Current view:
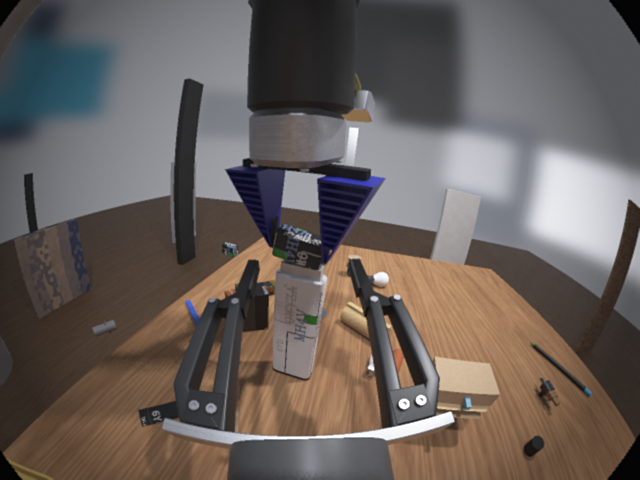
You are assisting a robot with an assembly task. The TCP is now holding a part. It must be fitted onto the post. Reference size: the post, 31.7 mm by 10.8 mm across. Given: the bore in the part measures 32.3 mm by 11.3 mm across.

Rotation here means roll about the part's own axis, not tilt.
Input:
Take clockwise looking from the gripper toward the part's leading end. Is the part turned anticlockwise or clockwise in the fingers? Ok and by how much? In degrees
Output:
Anticlockwise, 17 degrees
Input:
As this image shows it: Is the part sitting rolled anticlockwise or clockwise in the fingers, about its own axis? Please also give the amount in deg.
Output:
Anticlockwise, 17 degrees
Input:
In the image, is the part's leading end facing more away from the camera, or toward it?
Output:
Away
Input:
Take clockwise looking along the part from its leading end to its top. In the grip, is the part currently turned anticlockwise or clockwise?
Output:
Clockwise
